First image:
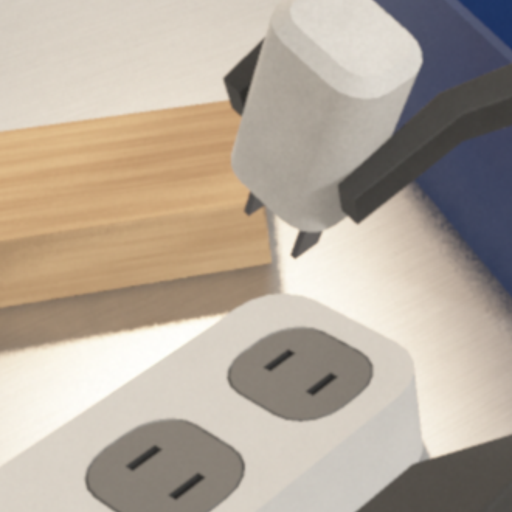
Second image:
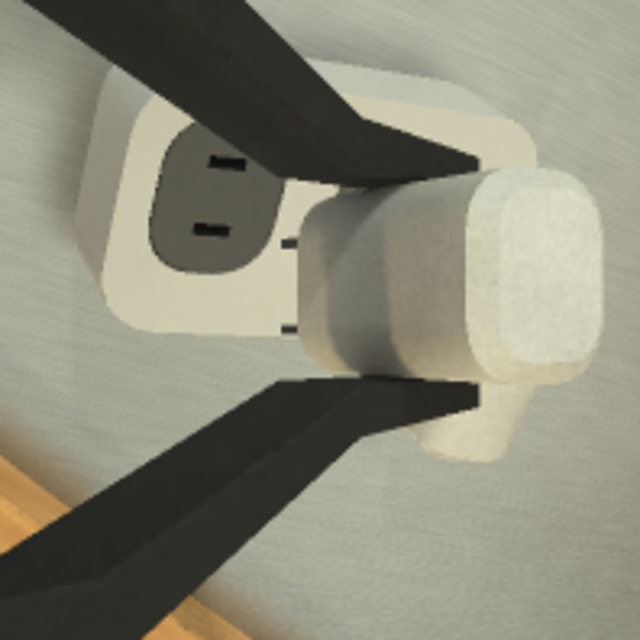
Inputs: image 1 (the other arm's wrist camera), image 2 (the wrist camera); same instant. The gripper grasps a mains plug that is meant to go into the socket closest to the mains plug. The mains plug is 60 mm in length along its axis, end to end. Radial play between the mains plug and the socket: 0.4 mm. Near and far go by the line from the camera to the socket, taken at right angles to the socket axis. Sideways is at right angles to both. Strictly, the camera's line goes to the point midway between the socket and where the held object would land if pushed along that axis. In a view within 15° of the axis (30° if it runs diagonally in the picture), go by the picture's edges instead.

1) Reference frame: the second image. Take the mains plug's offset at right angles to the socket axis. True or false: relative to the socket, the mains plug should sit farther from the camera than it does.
True
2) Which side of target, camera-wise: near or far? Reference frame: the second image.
Near.
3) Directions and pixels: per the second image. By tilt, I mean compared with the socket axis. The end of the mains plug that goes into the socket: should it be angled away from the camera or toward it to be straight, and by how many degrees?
Toward the camera, 18°
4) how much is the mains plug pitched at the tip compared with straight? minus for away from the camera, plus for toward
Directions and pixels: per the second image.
-18°
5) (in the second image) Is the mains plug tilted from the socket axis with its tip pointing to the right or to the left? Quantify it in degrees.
21 deg left
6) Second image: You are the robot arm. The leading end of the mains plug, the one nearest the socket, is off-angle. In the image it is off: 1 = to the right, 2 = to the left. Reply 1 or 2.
2
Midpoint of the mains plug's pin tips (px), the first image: [280, 228]
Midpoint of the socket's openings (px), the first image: [300, 372]
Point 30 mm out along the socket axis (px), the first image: [281, 256]
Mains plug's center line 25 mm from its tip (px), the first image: [307, 152]
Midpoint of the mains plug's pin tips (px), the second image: [298, 287]
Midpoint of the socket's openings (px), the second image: [219, 197]
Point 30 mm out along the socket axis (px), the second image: [282, 272]
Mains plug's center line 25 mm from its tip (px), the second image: [385, 283]
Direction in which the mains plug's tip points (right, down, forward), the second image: [-0.58, 0.00, 0.82]
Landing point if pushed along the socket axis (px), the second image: [218, 192]
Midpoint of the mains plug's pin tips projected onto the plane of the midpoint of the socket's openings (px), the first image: [304, 372]
